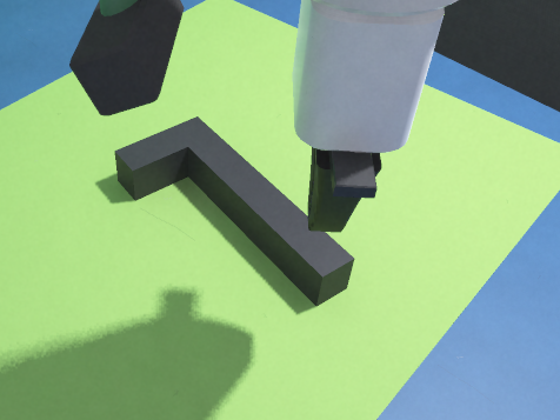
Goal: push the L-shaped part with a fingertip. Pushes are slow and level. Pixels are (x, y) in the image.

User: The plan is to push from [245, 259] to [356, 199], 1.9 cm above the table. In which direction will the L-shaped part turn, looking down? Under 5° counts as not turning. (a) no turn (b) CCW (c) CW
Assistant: b
